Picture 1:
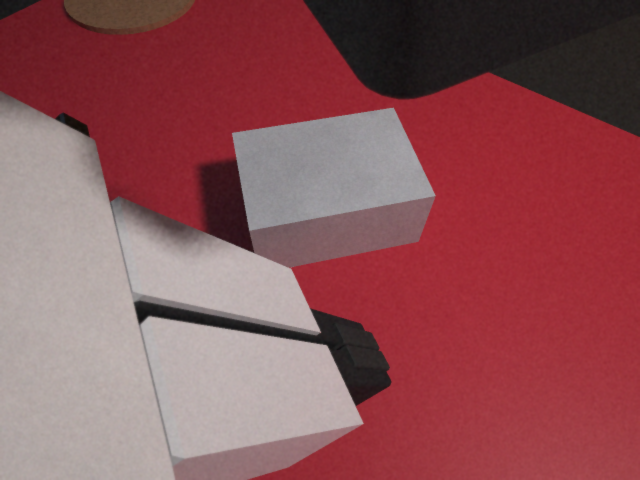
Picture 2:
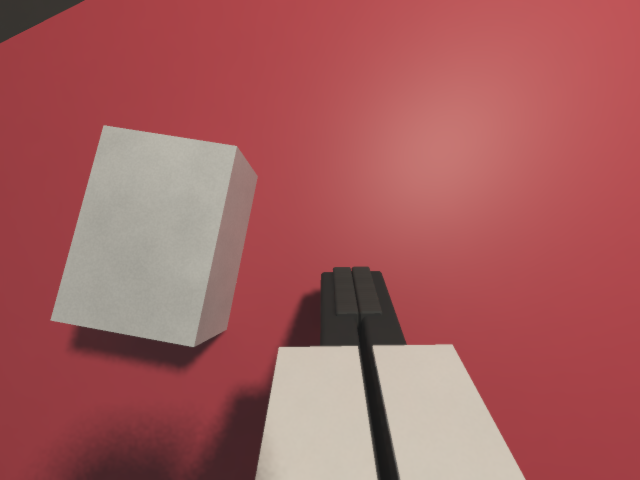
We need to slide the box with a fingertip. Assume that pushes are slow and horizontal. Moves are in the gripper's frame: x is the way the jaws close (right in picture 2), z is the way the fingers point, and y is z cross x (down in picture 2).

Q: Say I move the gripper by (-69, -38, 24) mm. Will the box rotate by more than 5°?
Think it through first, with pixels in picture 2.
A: The push goes from (350, 291) to (189, 191).
In picture 2, it goes mostly left.
The center of mass is at (170, 236). Projected to the push's height, it's at (175, 237).
The push's line passes above the center of mass.
Pushing left, above the center of mass, turns it counterclockwise.
Answer: Yes.

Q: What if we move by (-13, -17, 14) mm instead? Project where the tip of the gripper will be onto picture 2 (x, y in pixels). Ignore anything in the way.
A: (319, 240)

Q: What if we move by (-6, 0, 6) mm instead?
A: (336, 283)
